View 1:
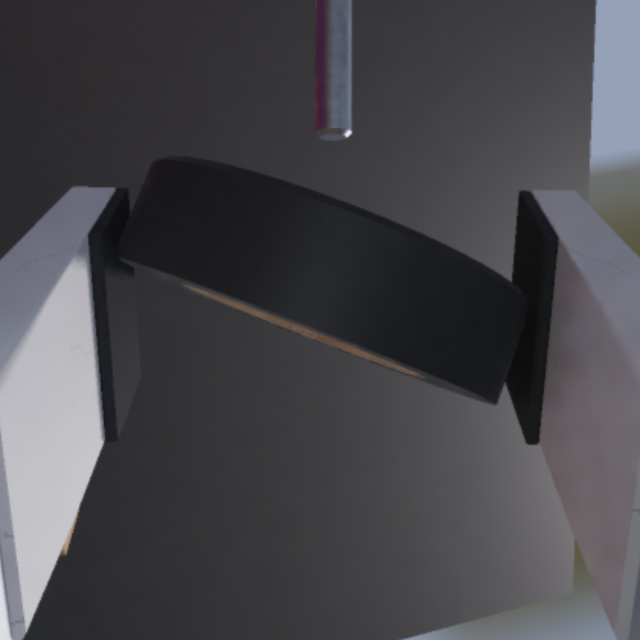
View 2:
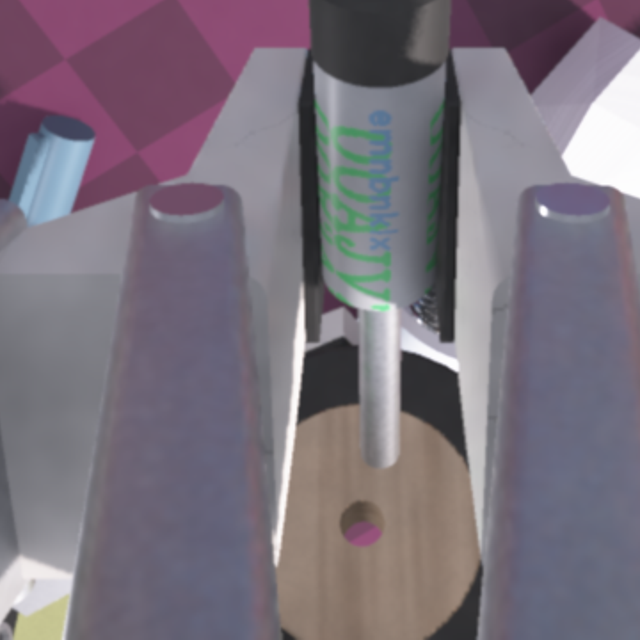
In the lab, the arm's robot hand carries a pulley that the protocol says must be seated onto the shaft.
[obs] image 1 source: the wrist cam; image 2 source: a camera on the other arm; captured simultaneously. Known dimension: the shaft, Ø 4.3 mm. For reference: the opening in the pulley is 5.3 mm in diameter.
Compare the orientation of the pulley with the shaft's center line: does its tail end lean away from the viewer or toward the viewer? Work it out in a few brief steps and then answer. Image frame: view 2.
Leading end at x=362, y=523
10 mm back along its center line: x=363, y=541
If it were straight, that would be at x=362, y=570
The difference has a component of 26.3 px away from the viewer
At about 7.48 px/mm, that's 26.3 / 7.48 = 3.5 mm
Its tail end leans asin(3.5 / 10) = 20° that way, so its leading end points toward the viewer
Final answer: Away

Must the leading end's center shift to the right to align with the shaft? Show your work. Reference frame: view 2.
Leading end at x=362, y=523, shaft at x=379, y=455
Gap along the axis ≈ 11.6 mm
Pushed straight on, it lands at x=361, y=462
Its miss has a component of 18.5 px to the left
Scale that way ≈ 9.03 px/mm
Offset = 18.5 / 9.03 = 2.0 mm
Final answer: Yes

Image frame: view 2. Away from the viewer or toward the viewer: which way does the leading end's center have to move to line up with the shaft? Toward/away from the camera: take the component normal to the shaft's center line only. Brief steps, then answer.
View 2: leading end at x=362, y=523, shaft at x=379, y=455
View 1: leading end at x=340, y=234, shaft at x=332, y=137
Let g be the gap along the axis, d the offset away from view 2's camera, and s the offset to the right in view 2
s ≈ -2.1 mm
In view 2 it looks 7.6 mm out along the axis: 0.59 g - 0.81 d - 0.01 s = 7.6
In view 1 it looks 10.7 mm out along the axis: 0.97 g + 0.25 s = 10.7
Solving: g = 11.6 mm, d = -0.9 mm
Final answer: Away
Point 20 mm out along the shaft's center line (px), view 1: x=332, y=311
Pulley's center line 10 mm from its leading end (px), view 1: x=307, y=318
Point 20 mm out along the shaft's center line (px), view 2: x=379, y=555
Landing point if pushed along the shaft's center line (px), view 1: x=340, y=132

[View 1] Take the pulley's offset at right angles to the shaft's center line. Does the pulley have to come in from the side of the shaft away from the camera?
No

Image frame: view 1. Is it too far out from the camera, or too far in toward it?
Too far in toward the camera, 2.1 mm.
